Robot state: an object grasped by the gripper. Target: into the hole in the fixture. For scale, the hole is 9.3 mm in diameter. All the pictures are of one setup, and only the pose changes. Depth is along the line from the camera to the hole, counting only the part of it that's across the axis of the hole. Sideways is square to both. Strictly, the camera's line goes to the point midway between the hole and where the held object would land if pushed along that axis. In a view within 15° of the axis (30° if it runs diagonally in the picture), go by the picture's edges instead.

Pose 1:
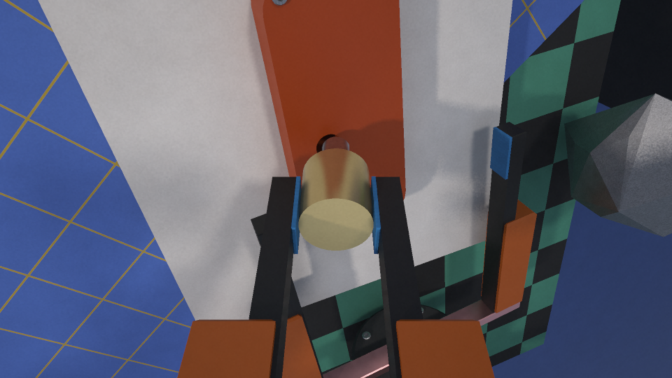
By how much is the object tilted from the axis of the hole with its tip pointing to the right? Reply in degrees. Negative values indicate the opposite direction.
+21
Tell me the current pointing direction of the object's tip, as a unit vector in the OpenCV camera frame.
[0.00, -0.66, 0.75]

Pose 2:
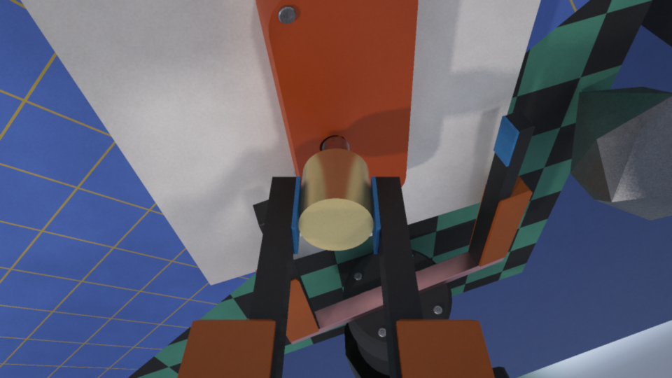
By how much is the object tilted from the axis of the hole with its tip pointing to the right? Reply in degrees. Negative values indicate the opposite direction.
+14
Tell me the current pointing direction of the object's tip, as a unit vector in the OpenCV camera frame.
[0.00, -0.66, 0.75]

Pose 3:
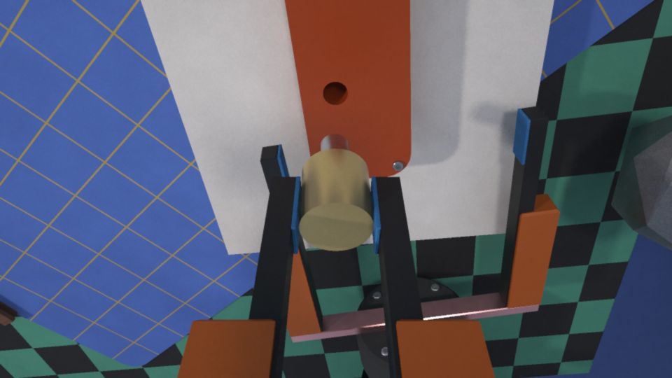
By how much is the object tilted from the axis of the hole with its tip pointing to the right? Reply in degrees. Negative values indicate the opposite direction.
-1
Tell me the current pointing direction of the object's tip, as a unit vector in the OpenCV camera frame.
[-0.02, -0.71, 0.71]

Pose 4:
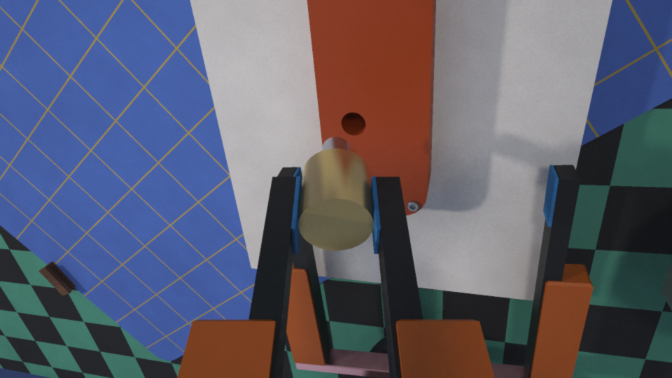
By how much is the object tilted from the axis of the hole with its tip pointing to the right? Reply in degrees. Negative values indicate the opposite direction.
-17
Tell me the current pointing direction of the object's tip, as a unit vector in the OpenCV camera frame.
[0.00, -0.66, 0.75]

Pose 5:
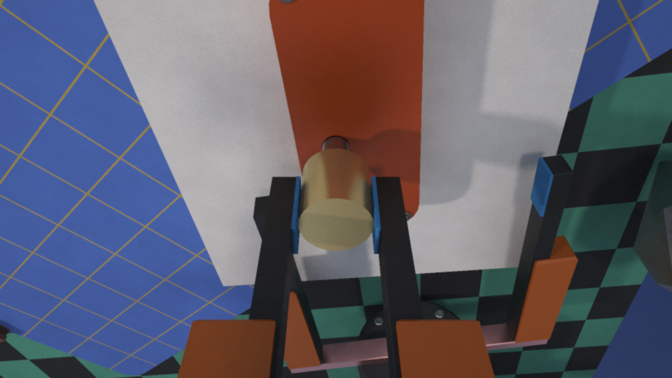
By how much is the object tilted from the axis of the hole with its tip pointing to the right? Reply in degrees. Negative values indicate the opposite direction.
0
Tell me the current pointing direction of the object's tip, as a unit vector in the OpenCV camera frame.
[0.00, -0.66, 0.75]

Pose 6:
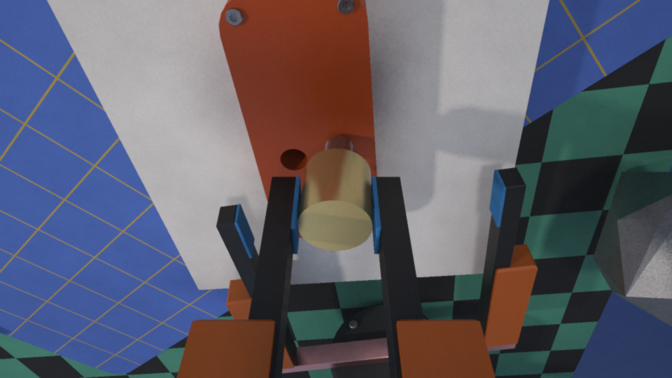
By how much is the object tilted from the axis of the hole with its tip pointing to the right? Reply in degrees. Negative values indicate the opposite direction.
+2
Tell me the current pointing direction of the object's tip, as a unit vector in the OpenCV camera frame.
[0.04, -0.68, 0.73]

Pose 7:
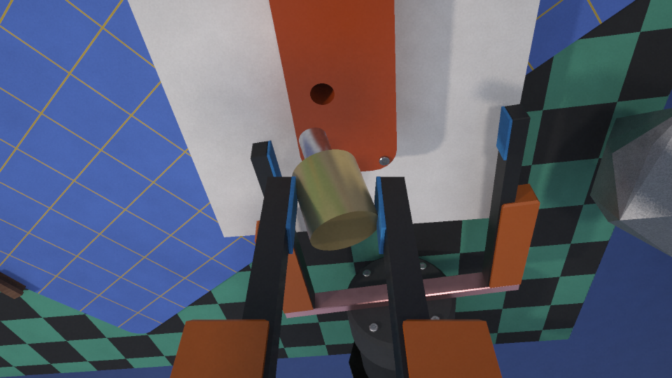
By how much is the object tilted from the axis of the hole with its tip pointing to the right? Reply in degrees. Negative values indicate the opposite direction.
-18
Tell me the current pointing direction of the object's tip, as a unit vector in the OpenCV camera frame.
[-0.29, -0.80, 0.53]

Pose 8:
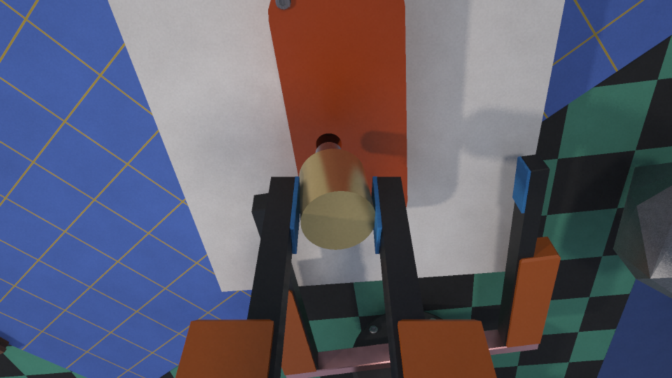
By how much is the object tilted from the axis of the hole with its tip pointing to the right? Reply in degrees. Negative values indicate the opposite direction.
-5
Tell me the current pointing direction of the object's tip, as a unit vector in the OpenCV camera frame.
[-0.09, -0.58, 0.81]
